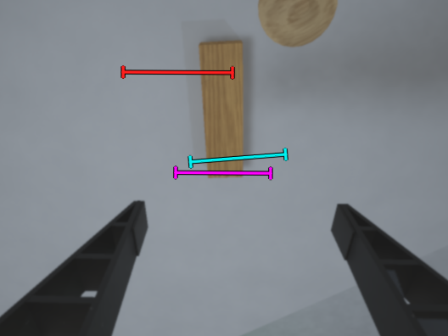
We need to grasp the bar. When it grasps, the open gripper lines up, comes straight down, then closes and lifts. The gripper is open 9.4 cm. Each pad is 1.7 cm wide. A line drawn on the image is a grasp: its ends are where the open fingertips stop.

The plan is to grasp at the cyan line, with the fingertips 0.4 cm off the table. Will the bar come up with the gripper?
Yes.
